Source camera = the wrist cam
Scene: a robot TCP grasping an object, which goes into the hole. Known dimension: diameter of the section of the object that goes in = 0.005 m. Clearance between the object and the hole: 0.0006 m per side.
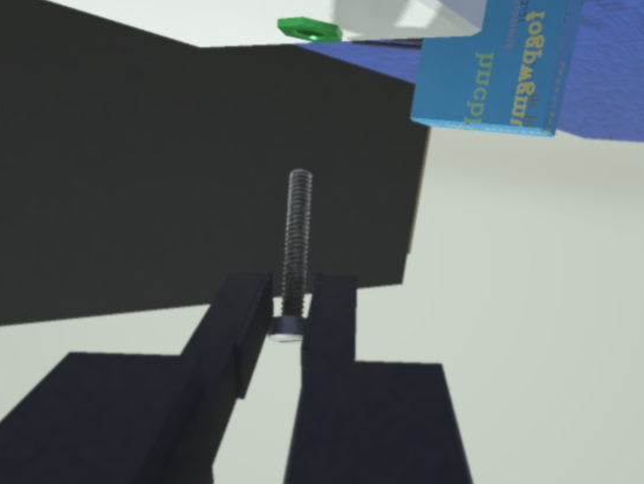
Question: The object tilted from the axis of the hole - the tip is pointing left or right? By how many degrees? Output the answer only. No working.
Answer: Left, 2.7°
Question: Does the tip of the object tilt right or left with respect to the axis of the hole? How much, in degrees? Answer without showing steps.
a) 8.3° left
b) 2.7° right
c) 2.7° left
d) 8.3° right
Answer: c
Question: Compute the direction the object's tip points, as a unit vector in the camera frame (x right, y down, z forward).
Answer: [0.03, -0.95, 0.30]
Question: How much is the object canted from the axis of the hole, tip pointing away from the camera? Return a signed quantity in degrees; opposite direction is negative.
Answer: 29.4
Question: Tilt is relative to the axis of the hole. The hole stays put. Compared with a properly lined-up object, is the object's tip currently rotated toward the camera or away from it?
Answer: The tip is rotated 29.4° away from the camera.
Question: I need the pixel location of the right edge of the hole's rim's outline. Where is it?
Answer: (324,37)
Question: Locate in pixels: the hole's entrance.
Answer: (310,34)
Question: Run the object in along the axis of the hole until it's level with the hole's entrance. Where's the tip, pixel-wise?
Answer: (317,36)
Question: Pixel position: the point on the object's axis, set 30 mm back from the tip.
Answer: (292,305)
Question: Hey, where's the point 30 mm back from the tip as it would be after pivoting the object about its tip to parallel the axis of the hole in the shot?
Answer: (285,302)
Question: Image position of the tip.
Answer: (301,174)
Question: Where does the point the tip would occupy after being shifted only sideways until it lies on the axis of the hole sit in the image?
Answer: (293,173)
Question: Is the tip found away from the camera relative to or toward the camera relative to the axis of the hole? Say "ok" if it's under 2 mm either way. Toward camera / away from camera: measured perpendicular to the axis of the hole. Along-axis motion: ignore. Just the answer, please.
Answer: ok
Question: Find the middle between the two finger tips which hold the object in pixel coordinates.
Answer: (295,293)
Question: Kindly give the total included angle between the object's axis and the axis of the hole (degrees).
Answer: 29.5°
